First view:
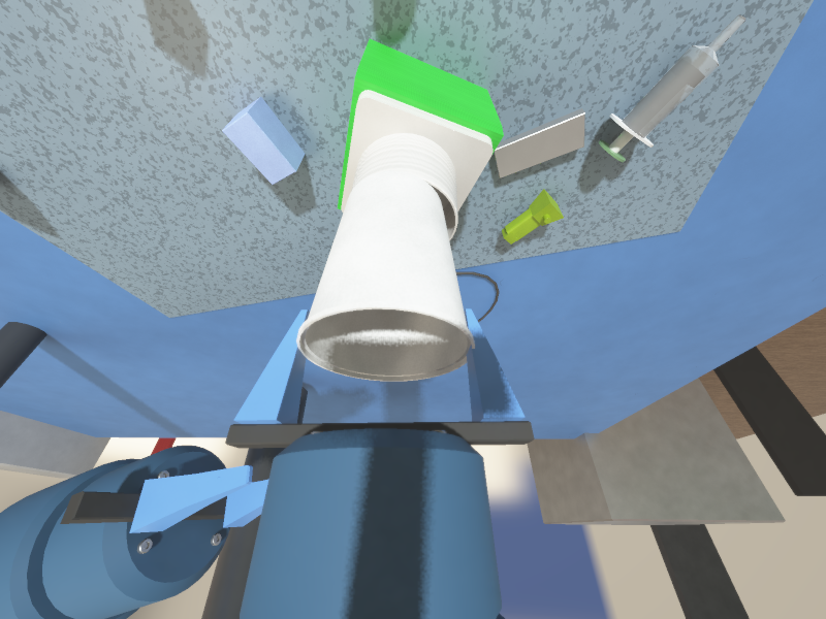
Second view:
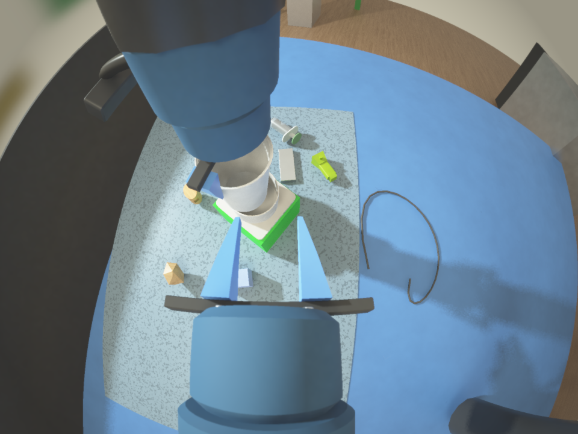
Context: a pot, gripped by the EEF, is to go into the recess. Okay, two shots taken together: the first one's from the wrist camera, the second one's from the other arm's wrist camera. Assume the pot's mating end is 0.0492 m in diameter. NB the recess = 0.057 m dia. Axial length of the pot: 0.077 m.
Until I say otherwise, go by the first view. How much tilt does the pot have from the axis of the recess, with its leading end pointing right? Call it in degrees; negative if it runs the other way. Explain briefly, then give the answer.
Leading end at (395, 215)
50 mm back along its center line: (390, 294)
If it were straight, that would be at (385, 296)
The difference has a component of 4.5 px right
At about 2.34 px/mm, that's 4.5 / 2.34 = 1.9 mm
Its tail end leans asin(1.9 / 50) = 2° that way, so its leading end points left
So: -2

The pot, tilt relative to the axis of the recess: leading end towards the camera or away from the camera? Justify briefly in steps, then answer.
If it were straight, the pot would be seen about 43° from end-on
It's seen about 40° from end-on
Its tail end leans 43 - 40 = 3° towards the camera, so its leading end points away from the camera
So: away

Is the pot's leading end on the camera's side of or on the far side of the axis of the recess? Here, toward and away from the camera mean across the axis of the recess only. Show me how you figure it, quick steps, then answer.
The first view: leading end at (395, 215), recess at (402, 223)
The second view: leading end at (244, 190), recess at (252, 190)
Let g be the gap along the axis, d the offset away from the first view's camera, and s the offset to the right in the first view
s ≈ -4.3 mm
In the first view it looks -3.8 mm out along the axis: 0.69 g + 0.72 d + 0.01 s = -3.8
In the second view it looks 1.9 mm out along the axis: 0.36 g - 0.62 d + 0.7 s = 1.9
Solving: g = 1.8 mm, d = -6.9 mm
So: camera's side
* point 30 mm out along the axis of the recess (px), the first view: (398, 267)
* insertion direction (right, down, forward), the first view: [0.05, -0.87, 0.50]
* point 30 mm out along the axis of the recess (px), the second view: (249, 180)
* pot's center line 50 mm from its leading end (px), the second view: (238, 168)
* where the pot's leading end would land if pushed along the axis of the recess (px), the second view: (245, 191)
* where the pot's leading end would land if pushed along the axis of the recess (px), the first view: (395, 212)
